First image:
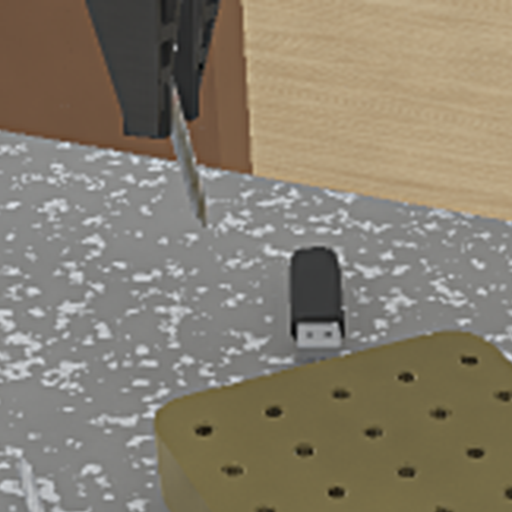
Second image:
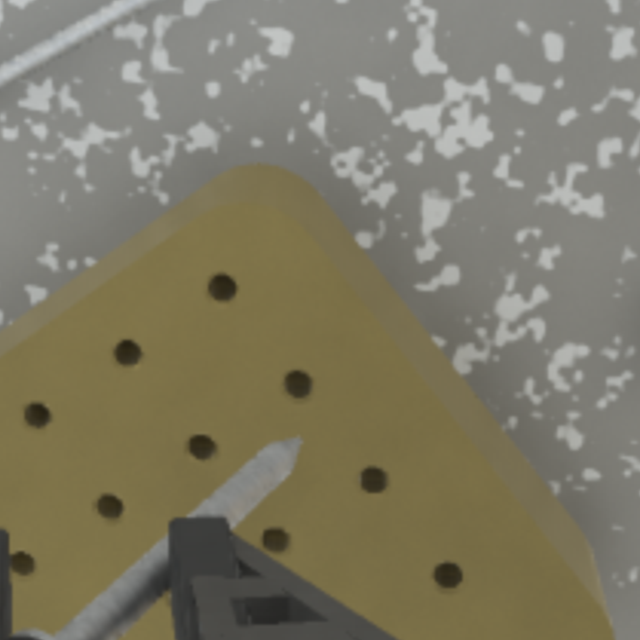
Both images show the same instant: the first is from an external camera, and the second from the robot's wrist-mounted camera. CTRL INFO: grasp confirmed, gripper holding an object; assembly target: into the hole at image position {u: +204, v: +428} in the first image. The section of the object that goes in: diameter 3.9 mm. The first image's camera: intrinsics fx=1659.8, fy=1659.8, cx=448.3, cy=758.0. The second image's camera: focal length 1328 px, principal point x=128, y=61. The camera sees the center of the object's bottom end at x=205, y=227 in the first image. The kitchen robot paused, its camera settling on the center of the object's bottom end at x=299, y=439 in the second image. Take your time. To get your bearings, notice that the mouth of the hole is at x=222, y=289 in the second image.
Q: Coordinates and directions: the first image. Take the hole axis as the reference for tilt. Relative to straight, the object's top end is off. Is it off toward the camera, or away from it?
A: toward
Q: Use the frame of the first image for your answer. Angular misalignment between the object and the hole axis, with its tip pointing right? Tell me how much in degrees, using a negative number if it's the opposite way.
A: 8.0
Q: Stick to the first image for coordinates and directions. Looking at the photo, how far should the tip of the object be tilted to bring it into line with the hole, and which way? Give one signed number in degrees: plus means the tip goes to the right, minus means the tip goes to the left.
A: -8.0°
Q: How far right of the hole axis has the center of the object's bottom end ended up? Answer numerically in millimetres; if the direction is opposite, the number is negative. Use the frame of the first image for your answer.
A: 4.5
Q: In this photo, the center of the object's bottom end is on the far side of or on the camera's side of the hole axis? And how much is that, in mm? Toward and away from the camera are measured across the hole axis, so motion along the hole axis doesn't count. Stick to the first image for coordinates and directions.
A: 14.1 mm to the far side
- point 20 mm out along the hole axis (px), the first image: x=197, y=358
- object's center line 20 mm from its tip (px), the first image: x=187, y=164
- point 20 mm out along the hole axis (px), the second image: x=204, y=342
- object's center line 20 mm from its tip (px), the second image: x=219, y=513
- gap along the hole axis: 46.6 mm
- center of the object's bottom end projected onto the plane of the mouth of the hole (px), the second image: x=320, y=293
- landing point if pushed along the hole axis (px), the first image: x=219, y=396
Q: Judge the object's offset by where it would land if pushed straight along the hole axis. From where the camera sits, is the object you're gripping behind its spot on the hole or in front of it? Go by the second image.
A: In front
